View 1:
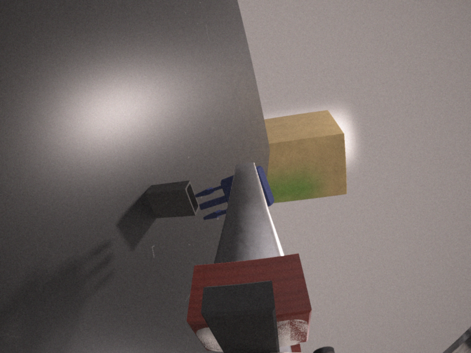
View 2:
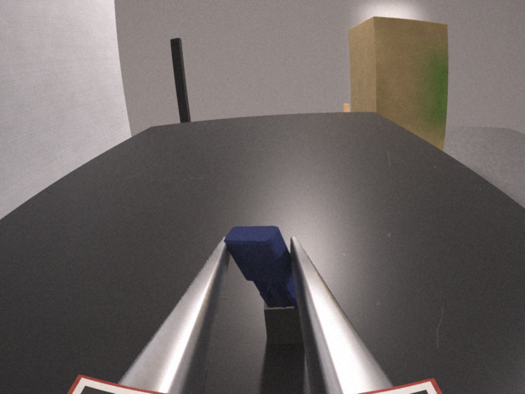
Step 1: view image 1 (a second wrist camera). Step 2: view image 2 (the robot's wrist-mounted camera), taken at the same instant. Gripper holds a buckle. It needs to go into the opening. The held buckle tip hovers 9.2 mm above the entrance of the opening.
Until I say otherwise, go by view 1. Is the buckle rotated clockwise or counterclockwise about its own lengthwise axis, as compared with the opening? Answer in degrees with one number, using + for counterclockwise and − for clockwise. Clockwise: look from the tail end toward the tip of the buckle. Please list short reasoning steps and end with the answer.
Across its tip, its midline runs from [197, 193] to [207, 218]
Matched to the opening, that would run from [195, 196] to [209, 215]
So it's rolled about 25° clockwise
So: -25

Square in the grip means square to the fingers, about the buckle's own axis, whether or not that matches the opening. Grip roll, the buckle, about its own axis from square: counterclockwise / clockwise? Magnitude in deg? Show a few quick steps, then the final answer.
Across its tip, its midline runs from [197, 193] to [207, 218]
Square in the fingers, that would run from [195, 196] to [209, 215]
So it's rolled about 25° clockwise
So: Clockwise, 25°

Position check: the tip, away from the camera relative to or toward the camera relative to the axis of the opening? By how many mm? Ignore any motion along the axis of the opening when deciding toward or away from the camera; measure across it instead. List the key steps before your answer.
View 1: tip at [202, 206], opening at [192, 198]
View 2: tip at [285, 301], opening at [284, 301]
Let g be the gap along the axis, d the offset away from view 1's camera, and s the offset downward in view 1
s ≈ 5.5 mm
In view 1 it looks 5.3 mm out along the axis: 0.91 g + 0.41 d - 0.01 s = 5.3
In view 2 it looks 0.4 mm across the axis (right is positive): 0.56 d + 0.83 s = 0.4
Solving: g = 9.2 mm, d = -7.4 mm
So: Toward, 7.4 mm

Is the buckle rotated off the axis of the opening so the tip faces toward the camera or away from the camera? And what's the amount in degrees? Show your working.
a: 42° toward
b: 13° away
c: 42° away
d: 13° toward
If it were straight, the buckle would be seen about 68° from end-on
It's seen about 55° from end-on
Its tail end leans 68 - 55 = 13° toward the camera, so its tip points away from the camera
So: b

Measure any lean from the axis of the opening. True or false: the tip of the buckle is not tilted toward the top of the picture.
True
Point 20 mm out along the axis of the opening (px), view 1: [222, 195]
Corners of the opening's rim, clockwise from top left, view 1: [190, 182], [198, 205], [195, 213], [186, 189]
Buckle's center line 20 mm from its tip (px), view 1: [230, 197]
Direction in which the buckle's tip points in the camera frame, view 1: [-0.84, 0.32, 0.44]
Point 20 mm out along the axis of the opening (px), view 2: [283, 271]
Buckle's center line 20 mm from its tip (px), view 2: [270, 273]
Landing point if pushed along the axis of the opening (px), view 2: [286, 315]
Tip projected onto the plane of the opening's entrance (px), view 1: [188, 207]
